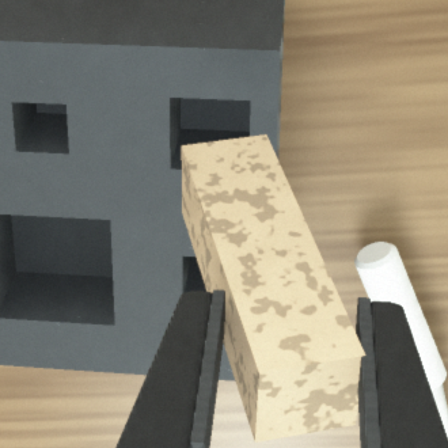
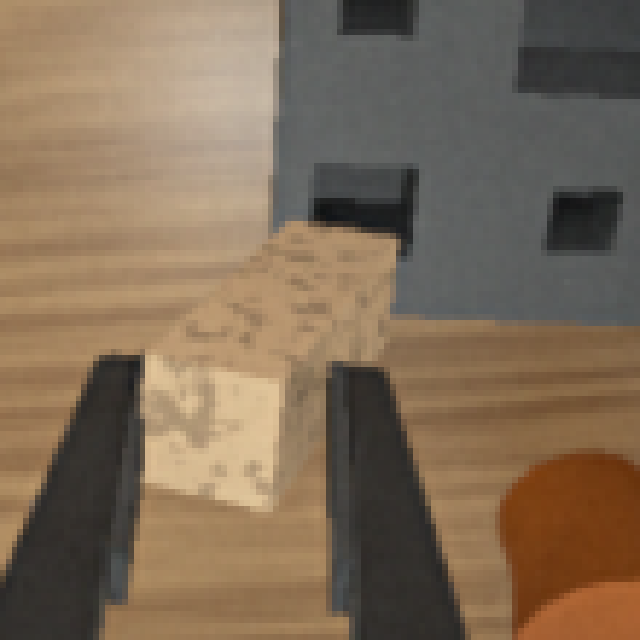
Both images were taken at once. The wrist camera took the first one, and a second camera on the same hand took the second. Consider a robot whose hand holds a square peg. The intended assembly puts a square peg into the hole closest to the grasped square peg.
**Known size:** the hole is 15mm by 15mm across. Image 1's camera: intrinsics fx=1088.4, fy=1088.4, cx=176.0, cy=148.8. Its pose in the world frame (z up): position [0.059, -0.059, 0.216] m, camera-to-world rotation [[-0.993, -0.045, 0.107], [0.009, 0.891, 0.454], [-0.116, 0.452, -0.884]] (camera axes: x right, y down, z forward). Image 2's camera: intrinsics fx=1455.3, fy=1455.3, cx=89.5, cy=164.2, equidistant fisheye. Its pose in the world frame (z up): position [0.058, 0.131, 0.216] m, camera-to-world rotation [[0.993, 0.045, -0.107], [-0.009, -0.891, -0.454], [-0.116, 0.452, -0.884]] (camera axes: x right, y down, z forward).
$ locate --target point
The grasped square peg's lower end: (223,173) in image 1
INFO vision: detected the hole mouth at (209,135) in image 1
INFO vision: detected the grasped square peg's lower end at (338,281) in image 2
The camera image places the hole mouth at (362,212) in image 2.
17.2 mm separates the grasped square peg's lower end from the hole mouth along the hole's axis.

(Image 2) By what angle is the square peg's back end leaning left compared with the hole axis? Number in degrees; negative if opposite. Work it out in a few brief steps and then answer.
Leading end at (338,281)
50 mm back along its center line: (208,433)
If it were straight, that would be at (351,531)
The difference has a component of 134.7 px left
At about 9.67 px/mm, that's 134.7 / 9.67 = 13.9 mm
Its back end leans asin(13.9 / 50) = 16° that way, so its leading end points right
Answer: 16
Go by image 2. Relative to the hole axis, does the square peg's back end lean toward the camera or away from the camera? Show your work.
Leading end at (338,281)
50 mm back along its center line: (208,433)
If it were straight, that would be at (351,531)
The difference has a component of 86.6 px toward the camera
At about 7.46 px/mm, that's 86.6 / 7.46 = 11.6 mm
Its back end leans asin(11.6 / 50) = 13° that way, so its leading end points away from the camera
Answer: Toward
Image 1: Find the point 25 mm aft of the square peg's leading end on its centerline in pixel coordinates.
(261,273)
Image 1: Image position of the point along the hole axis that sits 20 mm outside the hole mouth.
(199,187)
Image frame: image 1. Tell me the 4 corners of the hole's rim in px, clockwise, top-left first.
(169,97), (250,100), (248,172), (170,169)
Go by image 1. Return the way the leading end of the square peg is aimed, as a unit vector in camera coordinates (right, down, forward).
[-0.20, -0.60, 0.77]
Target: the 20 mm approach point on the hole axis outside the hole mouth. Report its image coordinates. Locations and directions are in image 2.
(370,285)
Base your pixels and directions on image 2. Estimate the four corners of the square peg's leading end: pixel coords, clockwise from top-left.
(290,219), (398,238), (386,342), (281,322)
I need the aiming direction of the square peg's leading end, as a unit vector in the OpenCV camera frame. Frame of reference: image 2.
[0.42, -0.24, 0.88]
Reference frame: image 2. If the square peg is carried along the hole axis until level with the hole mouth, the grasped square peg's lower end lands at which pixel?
(334,218)
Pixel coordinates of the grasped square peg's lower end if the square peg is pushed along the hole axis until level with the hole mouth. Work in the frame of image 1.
(230,130)
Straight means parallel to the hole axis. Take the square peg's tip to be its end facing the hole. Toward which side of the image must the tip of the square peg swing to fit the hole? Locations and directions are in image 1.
Right
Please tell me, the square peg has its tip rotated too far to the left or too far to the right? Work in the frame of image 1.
Too far to the left.
